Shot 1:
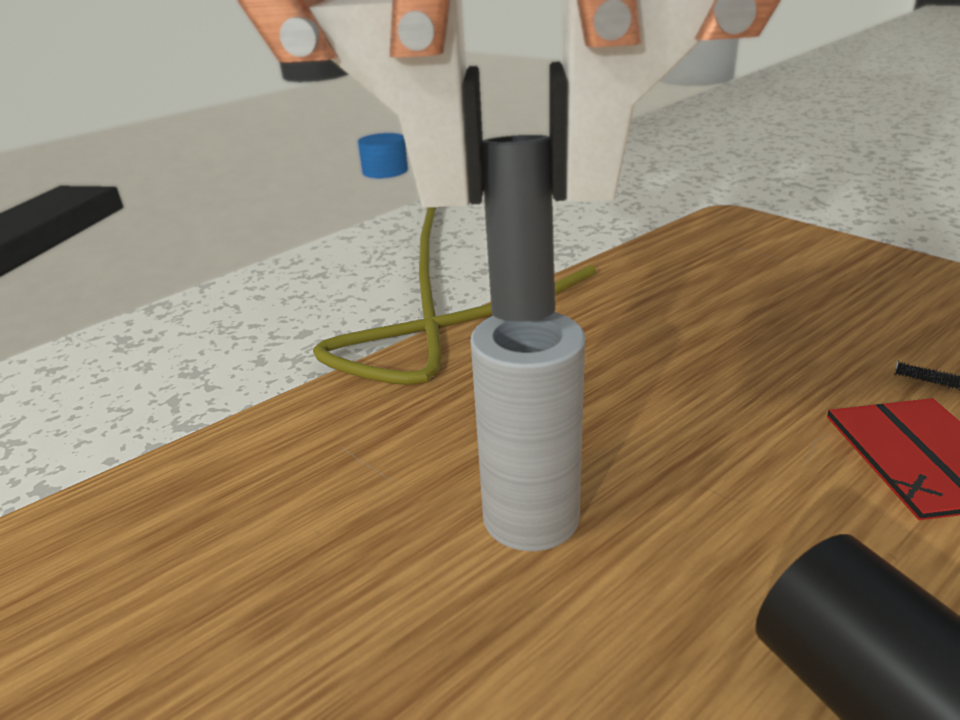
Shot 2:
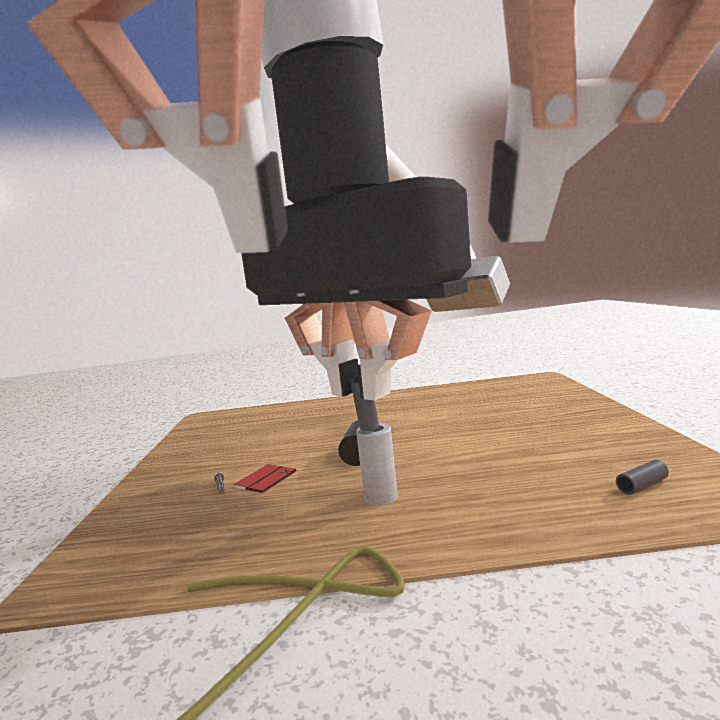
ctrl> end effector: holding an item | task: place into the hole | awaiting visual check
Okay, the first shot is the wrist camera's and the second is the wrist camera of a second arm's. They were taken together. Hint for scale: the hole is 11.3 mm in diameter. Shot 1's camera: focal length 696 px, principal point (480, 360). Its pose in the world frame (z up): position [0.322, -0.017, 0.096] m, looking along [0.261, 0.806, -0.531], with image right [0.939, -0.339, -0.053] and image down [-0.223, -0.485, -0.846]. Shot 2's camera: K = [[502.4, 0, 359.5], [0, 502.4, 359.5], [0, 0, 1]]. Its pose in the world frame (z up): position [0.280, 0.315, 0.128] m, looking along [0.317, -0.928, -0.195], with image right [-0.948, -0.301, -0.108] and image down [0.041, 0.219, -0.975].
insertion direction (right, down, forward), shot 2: [0.11, 0.97, 0.20]
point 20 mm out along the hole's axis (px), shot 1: (525, 215)
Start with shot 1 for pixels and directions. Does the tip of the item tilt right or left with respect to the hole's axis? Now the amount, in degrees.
1° right
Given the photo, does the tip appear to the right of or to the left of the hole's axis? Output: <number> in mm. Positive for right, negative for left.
-0.6
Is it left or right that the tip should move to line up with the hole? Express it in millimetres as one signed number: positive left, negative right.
-0.6
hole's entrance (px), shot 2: (373, 428)
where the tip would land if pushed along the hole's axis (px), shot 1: (523, 323)
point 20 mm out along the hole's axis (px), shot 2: (369, 392)
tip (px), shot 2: (369, 426)
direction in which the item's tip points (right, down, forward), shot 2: [0.18, 0.93, 0.31]
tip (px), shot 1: (523, 310)
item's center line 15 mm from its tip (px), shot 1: (519, 219)
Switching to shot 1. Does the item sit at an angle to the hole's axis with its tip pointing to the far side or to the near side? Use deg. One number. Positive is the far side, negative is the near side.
-8
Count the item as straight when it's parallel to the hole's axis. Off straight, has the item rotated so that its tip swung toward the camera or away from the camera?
Toward the camera
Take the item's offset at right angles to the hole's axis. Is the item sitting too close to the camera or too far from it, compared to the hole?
Too far
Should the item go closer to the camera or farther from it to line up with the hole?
Closer
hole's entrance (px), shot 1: (527, 334)
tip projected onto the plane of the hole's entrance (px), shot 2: (369, 430)
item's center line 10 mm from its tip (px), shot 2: (366, 409)
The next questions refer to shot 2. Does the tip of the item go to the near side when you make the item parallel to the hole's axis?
yes
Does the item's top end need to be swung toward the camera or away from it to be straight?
The top end needs to be swung away from the camera.
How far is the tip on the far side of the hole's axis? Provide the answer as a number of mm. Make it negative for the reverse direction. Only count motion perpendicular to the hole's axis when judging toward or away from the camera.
-3.2
